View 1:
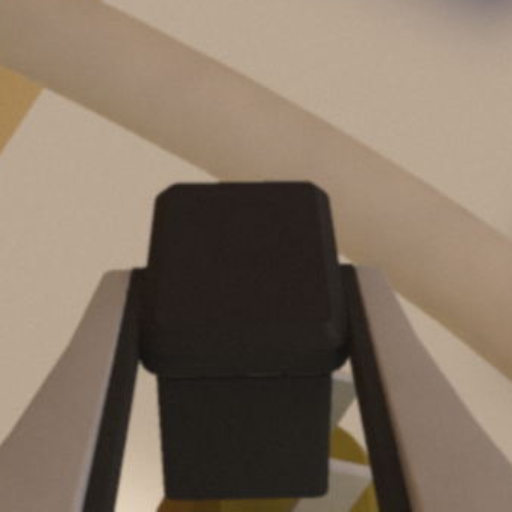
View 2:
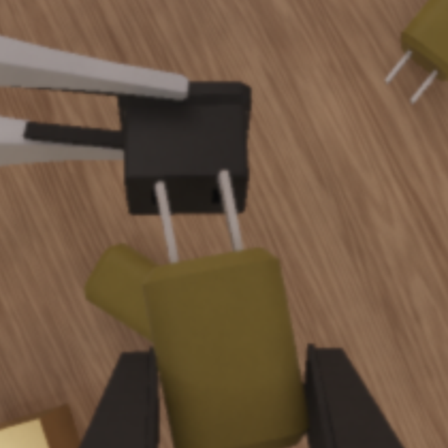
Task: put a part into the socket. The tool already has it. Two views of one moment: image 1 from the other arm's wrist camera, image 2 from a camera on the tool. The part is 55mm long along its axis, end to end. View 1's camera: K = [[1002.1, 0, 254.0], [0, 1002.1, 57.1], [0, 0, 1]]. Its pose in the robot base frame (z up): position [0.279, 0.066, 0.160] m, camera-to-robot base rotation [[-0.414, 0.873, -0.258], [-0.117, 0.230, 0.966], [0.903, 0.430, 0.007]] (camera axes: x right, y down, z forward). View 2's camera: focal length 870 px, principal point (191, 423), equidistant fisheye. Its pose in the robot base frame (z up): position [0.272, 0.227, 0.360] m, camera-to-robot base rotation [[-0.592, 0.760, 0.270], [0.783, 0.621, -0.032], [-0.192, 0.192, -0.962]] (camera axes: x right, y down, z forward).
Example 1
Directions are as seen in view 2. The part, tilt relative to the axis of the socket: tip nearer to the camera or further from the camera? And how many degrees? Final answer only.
Nearer, 20°
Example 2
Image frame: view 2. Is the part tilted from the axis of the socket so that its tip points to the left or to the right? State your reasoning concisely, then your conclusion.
Tip at (190, 178)
50 mm back along its center line: (238, 425)
If it were straight, that would be at (196, 426)
The difference has a component of 44.2 px to the right
At about 5.27 px/mm, that's 44.2 / 5.27 = 8.4 mm
Its rear end leans asin(8.4 / 50) = 10° that way, so its tip points to the left
=> Left
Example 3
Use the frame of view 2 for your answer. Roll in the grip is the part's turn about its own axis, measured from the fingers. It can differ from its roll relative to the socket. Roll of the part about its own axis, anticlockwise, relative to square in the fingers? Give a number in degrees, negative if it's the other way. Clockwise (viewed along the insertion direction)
-2
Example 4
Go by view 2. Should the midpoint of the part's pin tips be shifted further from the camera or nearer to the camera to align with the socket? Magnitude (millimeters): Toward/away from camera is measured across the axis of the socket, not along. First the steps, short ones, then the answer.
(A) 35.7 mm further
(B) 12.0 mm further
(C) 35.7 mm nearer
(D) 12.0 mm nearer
View 2: tip at (190, 178), socket at (186, 196)
View 1: tip at (344, 417), socket at (245, 411)
Let g be the gap along the axis, d the offset away from view 2's camera, and s the offset to the right in view 2
s ≈ 0.9 mm
In view 2 it looks -3.6 mm out along the axis: 0.89 g + 0.46 d = -3.6
In view 1 it looks 12.0 mm across the axis (right is positive): -1.0 d + 0.01 s = 12.0
Solving: g = 2.2 mm, d = -12.0 mm
=> B
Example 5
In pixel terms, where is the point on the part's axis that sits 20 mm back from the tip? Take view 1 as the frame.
(286, 503)
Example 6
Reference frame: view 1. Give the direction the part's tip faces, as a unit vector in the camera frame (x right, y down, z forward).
[0.33, -0.76, -0.55]
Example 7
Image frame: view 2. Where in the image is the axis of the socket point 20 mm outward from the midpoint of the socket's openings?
(188, 283)
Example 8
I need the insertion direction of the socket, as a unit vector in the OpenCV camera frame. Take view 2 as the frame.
[-0.02, -0.98, 0.22]
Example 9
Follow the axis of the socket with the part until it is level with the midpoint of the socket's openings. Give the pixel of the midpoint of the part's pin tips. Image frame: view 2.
(190, 169)
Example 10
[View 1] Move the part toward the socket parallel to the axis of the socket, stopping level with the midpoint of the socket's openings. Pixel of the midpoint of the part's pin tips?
(345, 403)
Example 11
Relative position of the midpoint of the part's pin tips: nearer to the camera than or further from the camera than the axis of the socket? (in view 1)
Further
